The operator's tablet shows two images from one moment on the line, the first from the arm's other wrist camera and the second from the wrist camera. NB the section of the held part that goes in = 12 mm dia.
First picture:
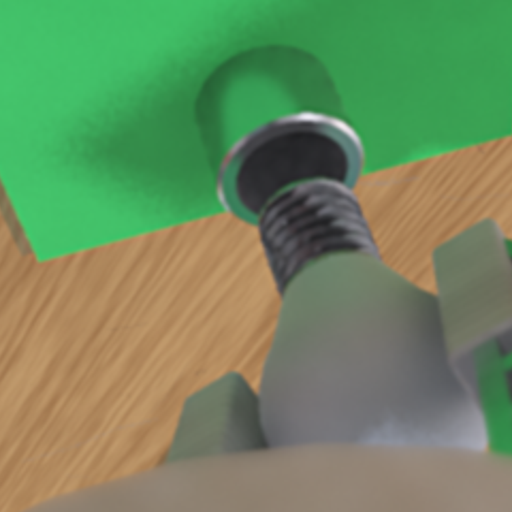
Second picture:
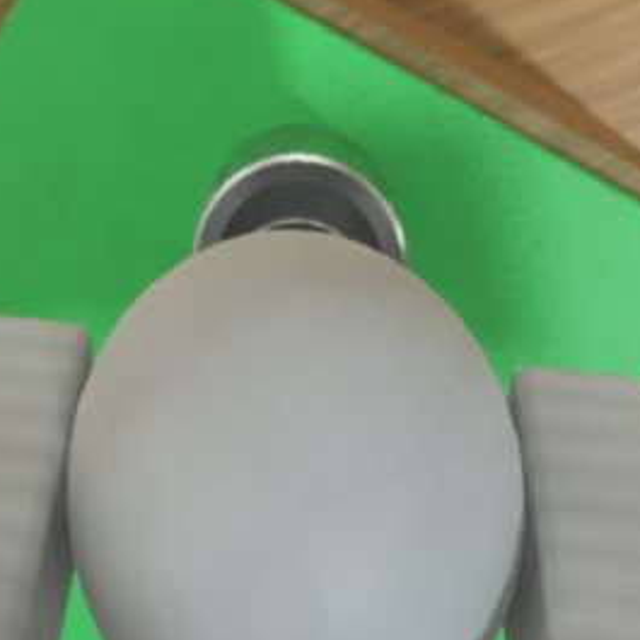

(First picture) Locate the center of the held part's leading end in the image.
[306, 215]
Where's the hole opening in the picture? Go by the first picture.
[292, 176]
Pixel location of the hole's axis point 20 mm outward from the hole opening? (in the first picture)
[340, 304]
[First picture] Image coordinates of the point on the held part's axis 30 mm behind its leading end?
[388, 428]
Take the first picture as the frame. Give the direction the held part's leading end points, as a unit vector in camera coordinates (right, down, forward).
[-0.29, -0.77, 0.57]
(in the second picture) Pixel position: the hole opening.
[299, 267]
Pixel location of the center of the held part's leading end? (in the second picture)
[298, 296]
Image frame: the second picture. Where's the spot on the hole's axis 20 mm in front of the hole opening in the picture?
[297, 370]
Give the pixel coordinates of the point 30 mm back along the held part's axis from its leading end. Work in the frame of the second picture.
[291, 512]
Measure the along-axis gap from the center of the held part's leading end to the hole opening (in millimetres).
6 mm
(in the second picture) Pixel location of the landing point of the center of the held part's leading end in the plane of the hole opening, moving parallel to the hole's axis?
[298, 268]
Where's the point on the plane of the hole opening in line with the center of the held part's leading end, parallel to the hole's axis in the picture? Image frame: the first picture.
[292, 176]
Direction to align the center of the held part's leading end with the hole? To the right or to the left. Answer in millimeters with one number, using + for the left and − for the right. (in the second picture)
0
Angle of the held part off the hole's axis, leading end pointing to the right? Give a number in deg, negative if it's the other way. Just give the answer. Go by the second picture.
0
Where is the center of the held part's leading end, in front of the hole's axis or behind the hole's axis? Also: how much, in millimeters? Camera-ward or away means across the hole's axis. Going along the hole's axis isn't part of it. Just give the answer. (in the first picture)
0 mm
